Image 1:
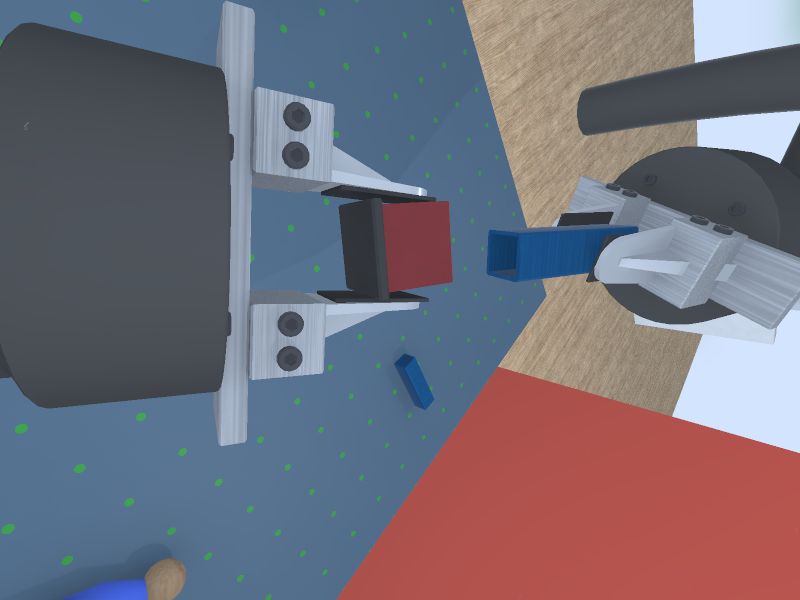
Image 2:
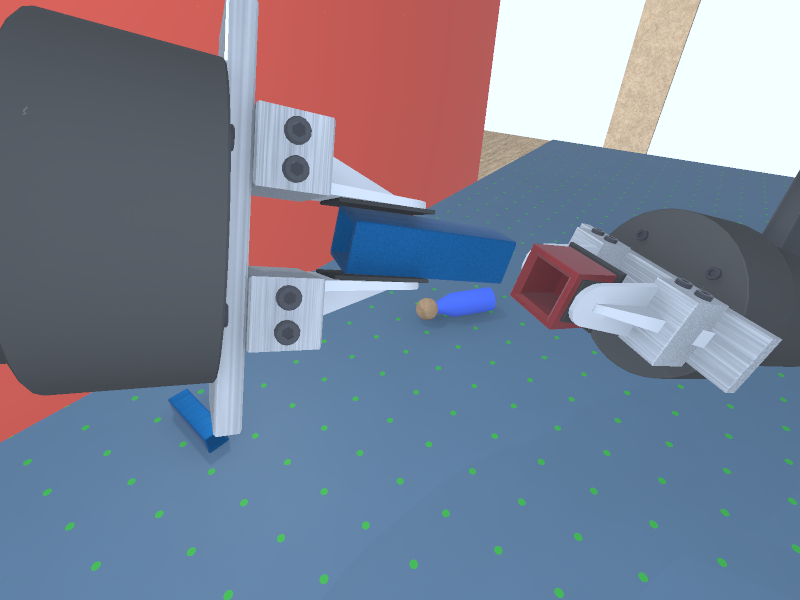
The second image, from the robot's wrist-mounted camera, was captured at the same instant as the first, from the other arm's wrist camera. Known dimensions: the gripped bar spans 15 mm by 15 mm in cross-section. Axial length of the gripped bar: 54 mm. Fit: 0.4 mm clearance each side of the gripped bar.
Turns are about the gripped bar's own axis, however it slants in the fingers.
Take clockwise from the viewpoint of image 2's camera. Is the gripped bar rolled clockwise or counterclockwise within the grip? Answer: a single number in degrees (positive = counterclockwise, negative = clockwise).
-19
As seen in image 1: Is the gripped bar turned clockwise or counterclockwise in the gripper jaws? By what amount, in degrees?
19° counterclockwise
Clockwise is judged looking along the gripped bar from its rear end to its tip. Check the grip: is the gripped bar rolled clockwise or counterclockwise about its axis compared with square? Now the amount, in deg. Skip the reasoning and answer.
19° clockwise
